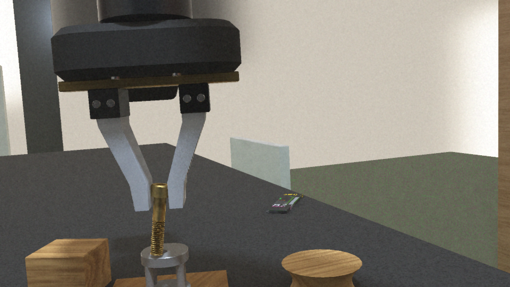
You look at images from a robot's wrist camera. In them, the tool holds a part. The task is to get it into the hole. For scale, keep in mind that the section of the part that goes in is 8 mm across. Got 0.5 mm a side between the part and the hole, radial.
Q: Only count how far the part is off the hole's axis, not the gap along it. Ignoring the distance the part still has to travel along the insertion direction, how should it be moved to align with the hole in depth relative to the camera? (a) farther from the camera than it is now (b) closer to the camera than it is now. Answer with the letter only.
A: a
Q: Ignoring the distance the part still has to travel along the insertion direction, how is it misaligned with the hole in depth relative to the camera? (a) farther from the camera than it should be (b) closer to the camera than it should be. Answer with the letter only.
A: b
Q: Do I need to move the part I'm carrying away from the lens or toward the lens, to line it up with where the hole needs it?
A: I need to move it away from the lens.
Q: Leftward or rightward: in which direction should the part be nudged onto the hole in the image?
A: Rightward
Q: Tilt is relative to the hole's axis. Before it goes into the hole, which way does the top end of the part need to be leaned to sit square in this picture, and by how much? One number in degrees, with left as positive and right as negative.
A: 7°
